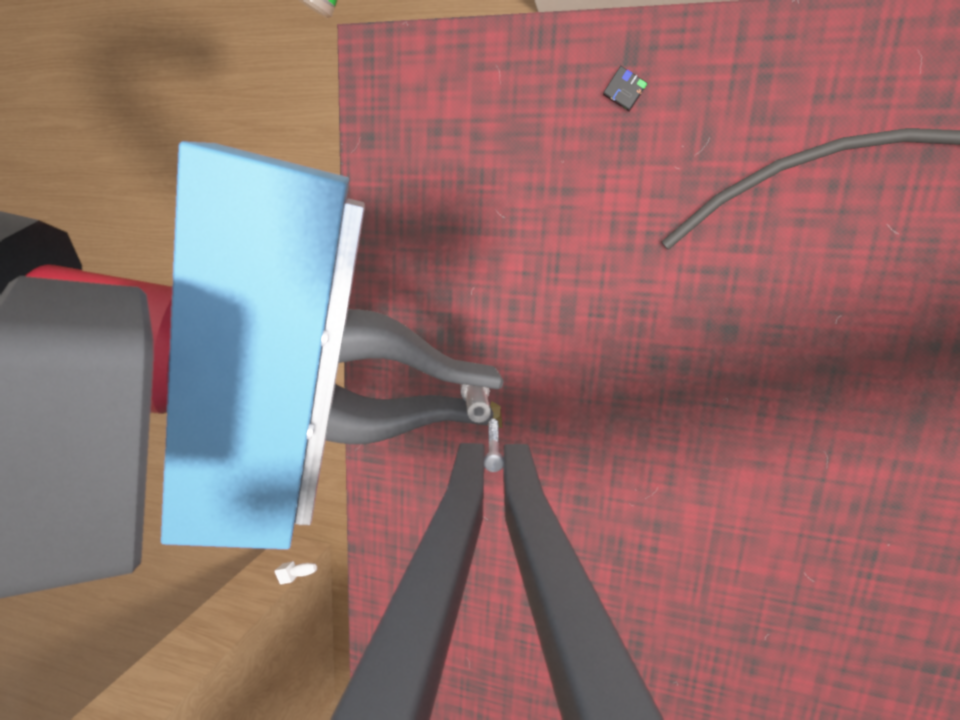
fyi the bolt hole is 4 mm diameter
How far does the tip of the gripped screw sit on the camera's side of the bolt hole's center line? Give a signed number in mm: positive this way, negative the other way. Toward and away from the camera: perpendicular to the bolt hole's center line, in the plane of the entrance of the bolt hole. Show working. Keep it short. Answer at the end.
Tip at (493, 423), bolt hole at (479, 412)
Gap along the axis ≈ 7.9 mm
Pushed straight in, it lands at (490, 412)
Its miss has a component of 2.3 px away from the camera
Scale that way ≈ 2.53 px/mm
Offset = 2.3 / 2.53 = 0.9 mm
Answer: -0.9
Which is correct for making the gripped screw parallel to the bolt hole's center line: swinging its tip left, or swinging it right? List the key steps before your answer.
Tip at (493, 423)
20 mm back along its center line: (493, 455)
If it were straight, that would be at (500, 454)
The difference has a component of 6.8 px left
At about 3.34 px/mm, that's 6.8 / 3.34 = 2.0 mm
Its rear end leans asin(2.0 / 20) = 6° that way, so its tip points right
Answer: Left
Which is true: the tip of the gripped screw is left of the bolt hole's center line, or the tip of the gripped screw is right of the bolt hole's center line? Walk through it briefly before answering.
Tip at (493, 423), bolt hole at (479, 412)
Gap along the axis ≈ 7.9 mm
Pushed straight in, it lands at (490, 412)
Its miss has a component of 11.6 px right
Scale that way ≈ 2.84 px/mm
Offset = 11.6 / 2.84 = 4.1 mm
Answer: Right
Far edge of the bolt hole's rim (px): (480, 417)
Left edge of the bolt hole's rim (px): (473, 413)
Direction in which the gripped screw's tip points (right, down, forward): [0.01, -0.36, 0.93]
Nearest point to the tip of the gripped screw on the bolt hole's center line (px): (481, 423)
